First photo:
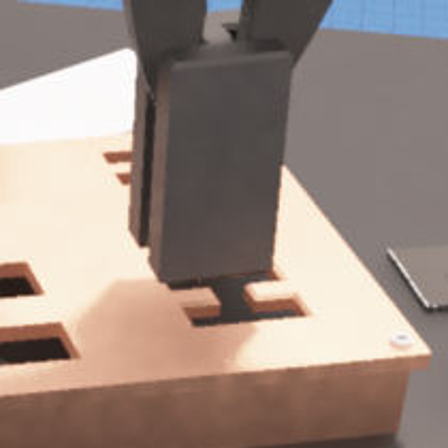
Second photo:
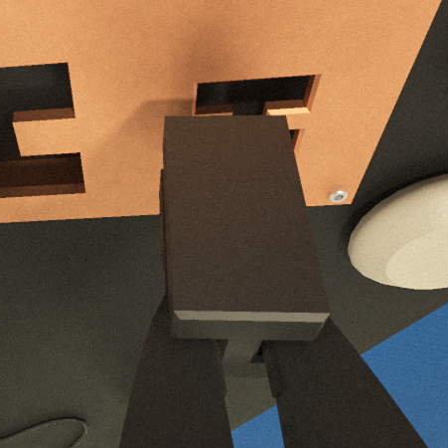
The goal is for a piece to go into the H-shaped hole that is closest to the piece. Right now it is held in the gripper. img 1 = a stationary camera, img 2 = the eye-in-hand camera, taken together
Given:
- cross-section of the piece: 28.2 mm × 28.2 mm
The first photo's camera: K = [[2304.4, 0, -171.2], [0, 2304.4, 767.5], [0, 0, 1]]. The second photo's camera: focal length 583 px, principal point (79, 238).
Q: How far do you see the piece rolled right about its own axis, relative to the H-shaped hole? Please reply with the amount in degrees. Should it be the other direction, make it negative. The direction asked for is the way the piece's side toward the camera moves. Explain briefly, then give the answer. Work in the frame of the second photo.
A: Across its tip, its midline runs from (166, 154) to (268, 153)
Matched to the H-shaped hole, that would run from (166, 155) to (268, 152)
So it's rolled about 2° right
=> +2
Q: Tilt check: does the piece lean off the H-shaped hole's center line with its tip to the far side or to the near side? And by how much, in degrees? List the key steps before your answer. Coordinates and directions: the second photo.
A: If it were straight, the piece would be seen about 48° from end-on
It's seen about 46° from end-on
Its back end leans 48 - 46 = 2° to the near side, so its tip points to the far side
=> Far side, 2°
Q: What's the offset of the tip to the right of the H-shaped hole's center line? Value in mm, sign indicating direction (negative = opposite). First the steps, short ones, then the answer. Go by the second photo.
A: Tip at (216, 154), H-shaped hole at (248, 124)
Gap along the axis ≈ 10.9 mm
Pushed straight in, it lands at (211, 124)
Its miss has a component of 36.5 px left
Scale that way ≈ 3.89 px/mm
Offset = 36.5 / 3.89 = 9.4 mm
=> -9.4
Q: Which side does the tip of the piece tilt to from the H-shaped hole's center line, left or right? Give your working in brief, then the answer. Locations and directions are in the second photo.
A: Tip at (216, 154)
50 mm back along its center line: (237, 328)
If it were straight, that would be at (247, 330)
The difference has a component of 10.2 px left
At about 4.97 px/mm, that's 10.2 / 4.97 = 2.1 mm
Its back end leans asin(2.1 / 50) = 2° that way, so its tip points right
=> Right
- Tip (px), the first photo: (198, 253)
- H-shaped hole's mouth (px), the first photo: (233, 291)
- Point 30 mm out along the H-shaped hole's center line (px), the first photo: (248, 178)
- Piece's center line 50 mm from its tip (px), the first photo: (213, 55)
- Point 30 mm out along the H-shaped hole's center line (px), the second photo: (269, 213)
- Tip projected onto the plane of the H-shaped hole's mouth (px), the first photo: (193, 293)
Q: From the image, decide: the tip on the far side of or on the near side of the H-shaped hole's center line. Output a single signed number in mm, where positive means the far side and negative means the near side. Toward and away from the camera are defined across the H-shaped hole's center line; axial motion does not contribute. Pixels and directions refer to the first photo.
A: -2.9
